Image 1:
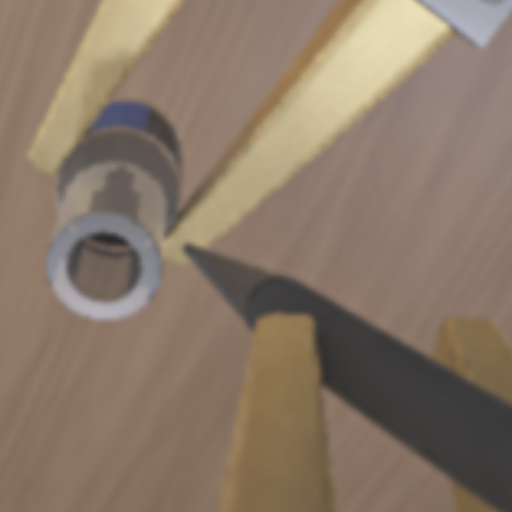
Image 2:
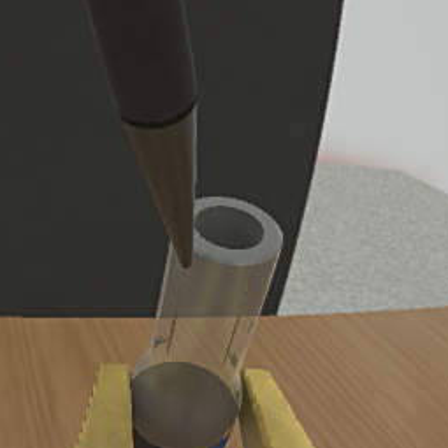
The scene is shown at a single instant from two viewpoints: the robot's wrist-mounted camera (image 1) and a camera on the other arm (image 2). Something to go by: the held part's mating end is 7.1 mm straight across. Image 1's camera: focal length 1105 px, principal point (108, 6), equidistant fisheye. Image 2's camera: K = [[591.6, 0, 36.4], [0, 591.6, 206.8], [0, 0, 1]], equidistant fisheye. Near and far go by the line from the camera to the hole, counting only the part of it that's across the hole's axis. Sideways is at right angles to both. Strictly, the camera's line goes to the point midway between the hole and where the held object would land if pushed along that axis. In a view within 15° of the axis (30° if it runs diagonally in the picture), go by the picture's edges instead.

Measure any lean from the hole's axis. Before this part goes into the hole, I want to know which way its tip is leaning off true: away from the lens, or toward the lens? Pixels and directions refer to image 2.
Away from the lens
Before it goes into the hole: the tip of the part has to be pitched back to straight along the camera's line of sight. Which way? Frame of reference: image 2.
Toward the lens
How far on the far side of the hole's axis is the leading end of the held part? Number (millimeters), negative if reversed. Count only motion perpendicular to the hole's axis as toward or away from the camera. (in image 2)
-10.0
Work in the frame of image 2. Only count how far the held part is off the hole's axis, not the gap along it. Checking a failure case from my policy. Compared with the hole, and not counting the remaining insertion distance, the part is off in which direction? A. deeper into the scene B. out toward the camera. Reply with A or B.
B
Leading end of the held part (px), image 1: (187, 248)
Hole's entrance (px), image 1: (103, 267)
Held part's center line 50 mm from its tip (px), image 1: (403, 392)
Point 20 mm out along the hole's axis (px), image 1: (92, 328)
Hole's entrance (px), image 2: (229, 226)
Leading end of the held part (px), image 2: (186, 263)
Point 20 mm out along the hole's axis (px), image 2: (258, 86)
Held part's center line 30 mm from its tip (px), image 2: (146, 55)
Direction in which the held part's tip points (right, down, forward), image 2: [0.29, 0.64, 0.71]
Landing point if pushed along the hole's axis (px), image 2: (185, 266)
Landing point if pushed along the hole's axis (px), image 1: (187, 247)
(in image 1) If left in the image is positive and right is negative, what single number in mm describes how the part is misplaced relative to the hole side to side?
-10.3 mm
